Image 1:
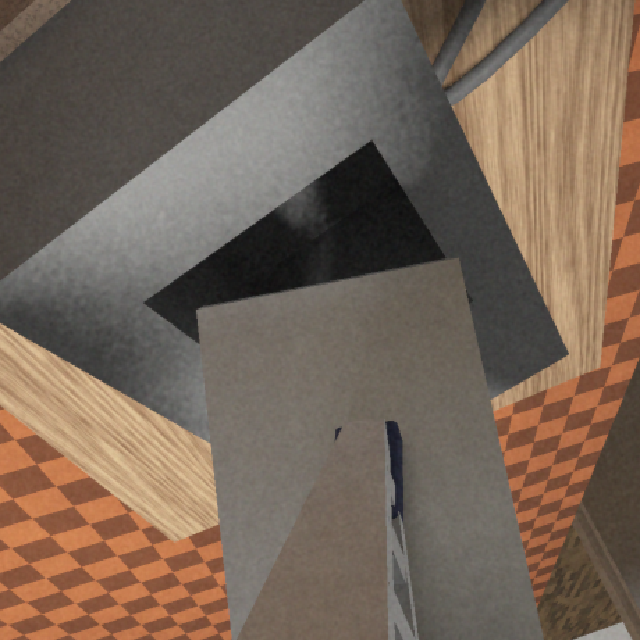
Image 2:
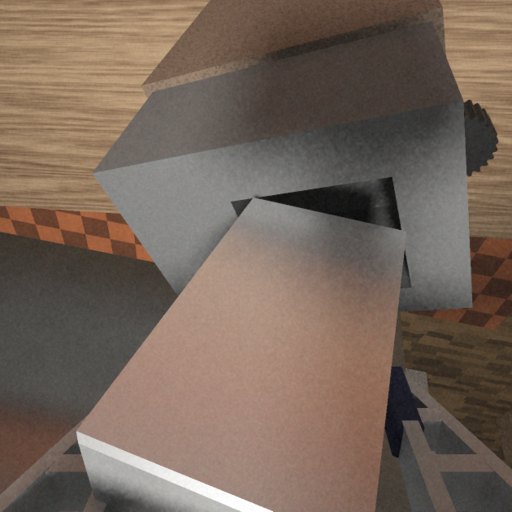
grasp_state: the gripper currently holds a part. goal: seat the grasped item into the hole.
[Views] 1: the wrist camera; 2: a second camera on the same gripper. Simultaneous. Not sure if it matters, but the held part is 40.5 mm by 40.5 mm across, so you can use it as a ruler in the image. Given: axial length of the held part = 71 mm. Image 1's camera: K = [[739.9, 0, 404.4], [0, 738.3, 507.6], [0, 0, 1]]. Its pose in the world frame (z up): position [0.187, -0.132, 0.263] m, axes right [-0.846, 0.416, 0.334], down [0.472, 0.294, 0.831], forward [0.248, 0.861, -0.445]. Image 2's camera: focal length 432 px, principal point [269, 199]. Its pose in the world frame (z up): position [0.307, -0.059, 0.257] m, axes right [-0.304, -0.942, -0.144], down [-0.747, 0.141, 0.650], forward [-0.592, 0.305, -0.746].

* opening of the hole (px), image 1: [324, 301]
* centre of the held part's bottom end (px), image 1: [346, 342]
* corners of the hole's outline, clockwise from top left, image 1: [142, 302], [371, 139], [473, 300], [292, 413]
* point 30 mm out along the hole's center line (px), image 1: [377, 431]
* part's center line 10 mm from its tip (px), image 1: [355, 393]
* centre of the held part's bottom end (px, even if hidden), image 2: [318, 272]
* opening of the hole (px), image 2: [325, 246]
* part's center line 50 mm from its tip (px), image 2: [258, 431]
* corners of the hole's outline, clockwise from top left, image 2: [230, 201], [392, 176], [411, 287], [276, 297]
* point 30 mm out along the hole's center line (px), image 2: [319, 335]
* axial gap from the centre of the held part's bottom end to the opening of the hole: 9.3 mm
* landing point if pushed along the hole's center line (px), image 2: [320, 248]
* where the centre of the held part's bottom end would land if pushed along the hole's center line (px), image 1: [331, 305]
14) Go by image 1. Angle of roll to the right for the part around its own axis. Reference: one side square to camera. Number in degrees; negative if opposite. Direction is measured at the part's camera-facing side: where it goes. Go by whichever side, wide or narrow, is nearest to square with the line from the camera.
-4
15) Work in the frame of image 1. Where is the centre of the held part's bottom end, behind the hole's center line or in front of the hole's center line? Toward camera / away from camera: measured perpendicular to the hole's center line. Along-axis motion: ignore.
behind
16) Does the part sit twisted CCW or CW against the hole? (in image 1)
It sits twisted 19° CW.
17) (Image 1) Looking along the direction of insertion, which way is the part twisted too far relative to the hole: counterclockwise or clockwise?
clockwise
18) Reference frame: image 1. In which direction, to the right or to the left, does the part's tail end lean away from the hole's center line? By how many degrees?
left, 11°
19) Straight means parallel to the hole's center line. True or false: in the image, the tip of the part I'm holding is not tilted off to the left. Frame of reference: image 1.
True
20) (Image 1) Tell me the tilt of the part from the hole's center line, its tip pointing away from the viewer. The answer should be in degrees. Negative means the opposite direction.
-10
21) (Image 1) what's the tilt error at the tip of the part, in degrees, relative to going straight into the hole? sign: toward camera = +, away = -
+10°
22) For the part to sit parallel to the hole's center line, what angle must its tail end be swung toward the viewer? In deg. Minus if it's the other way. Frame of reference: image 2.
-11
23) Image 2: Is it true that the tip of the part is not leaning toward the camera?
Yes
